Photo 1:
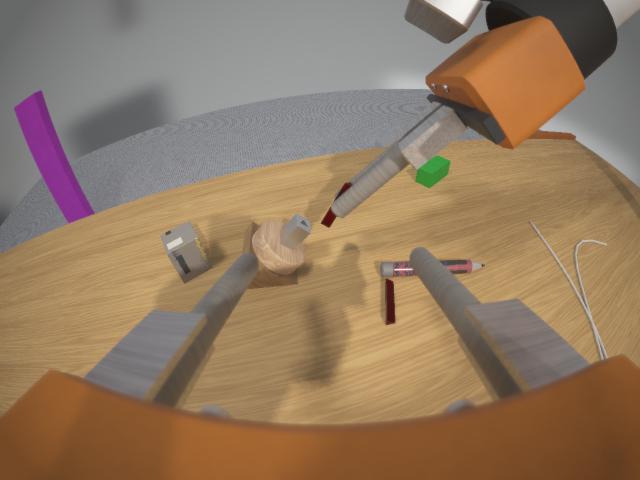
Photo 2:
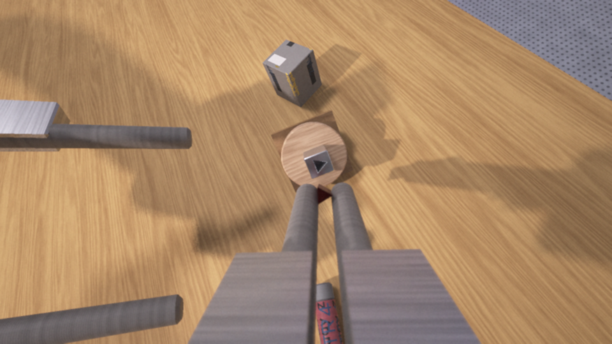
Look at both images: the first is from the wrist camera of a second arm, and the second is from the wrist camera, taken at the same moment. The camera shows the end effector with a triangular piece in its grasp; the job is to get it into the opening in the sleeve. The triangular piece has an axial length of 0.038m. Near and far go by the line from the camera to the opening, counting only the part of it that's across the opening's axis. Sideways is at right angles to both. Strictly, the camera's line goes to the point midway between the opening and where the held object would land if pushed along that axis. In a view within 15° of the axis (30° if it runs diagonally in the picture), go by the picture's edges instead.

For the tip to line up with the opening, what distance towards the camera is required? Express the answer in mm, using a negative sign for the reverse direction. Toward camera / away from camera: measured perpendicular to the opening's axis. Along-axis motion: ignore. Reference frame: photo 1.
3.7
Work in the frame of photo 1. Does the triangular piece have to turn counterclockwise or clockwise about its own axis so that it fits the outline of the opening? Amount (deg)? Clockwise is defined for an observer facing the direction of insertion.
Counterclockwise, 19°
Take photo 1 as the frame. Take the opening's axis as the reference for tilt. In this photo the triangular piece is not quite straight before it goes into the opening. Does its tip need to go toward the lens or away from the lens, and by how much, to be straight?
Toward the lens, 8°
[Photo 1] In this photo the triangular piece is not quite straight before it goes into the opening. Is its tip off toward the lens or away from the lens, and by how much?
Away from the lens, 8°
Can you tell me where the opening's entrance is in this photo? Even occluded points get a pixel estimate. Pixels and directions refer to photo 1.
(304, 222)
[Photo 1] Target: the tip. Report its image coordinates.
(325, 224)
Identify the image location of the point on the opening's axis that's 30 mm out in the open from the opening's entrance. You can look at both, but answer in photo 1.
(330, 196)
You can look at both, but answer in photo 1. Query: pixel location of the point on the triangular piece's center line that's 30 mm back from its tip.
(344, 193)
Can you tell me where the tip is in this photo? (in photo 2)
(323, 190)
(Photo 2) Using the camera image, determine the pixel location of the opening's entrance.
(319, 165)
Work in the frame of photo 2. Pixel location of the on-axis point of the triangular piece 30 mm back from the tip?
(322, 194)
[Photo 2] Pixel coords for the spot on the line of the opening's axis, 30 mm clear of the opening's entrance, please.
(324, 178)
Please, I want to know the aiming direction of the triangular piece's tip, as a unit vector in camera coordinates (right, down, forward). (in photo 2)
[0.05, 0.00, 1.00]
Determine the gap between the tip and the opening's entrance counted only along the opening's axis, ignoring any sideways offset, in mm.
10.5 mm
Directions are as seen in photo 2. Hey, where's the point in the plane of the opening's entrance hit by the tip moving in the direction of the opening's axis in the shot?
(321, 184)
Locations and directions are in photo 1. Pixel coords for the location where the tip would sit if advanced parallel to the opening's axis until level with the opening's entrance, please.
(316, 232)
